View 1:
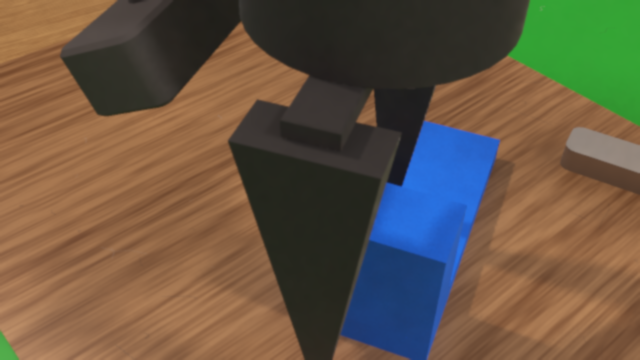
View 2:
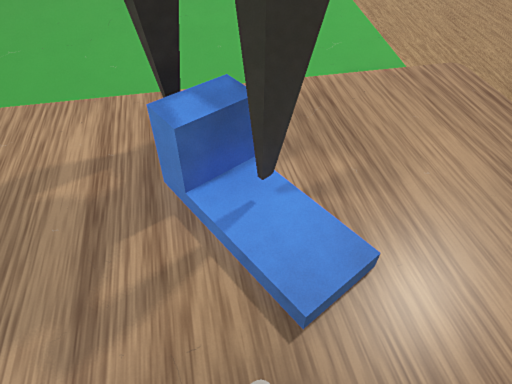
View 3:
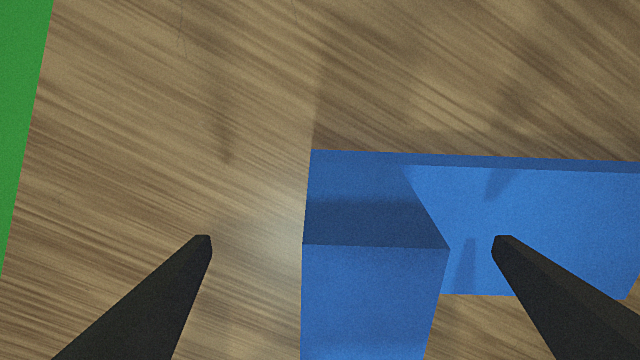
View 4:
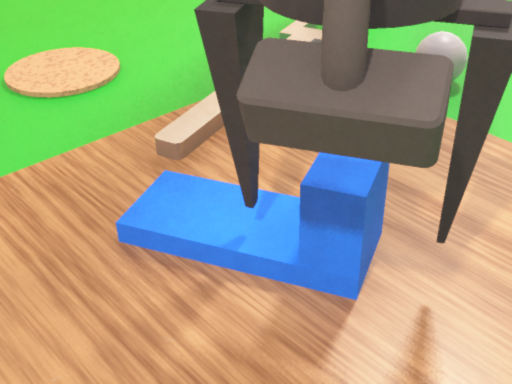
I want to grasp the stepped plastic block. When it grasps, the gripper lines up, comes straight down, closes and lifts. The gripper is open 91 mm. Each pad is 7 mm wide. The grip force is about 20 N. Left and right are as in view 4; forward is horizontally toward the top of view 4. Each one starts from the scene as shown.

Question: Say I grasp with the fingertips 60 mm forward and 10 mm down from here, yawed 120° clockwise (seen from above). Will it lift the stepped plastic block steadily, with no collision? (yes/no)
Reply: no

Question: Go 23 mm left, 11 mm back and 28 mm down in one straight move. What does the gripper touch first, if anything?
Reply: The stepped plastic block

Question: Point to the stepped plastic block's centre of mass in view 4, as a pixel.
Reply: (291, 216)

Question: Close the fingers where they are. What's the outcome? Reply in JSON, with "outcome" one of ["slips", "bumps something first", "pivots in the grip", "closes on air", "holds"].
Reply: {"outcome": "holds"}

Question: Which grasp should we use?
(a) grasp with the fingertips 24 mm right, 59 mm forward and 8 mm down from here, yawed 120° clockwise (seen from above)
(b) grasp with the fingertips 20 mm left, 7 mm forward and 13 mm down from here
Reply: (b)

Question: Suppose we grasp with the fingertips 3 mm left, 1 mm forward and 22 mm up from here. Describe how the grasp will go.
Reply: It's held firmly, and lifts cleanly.
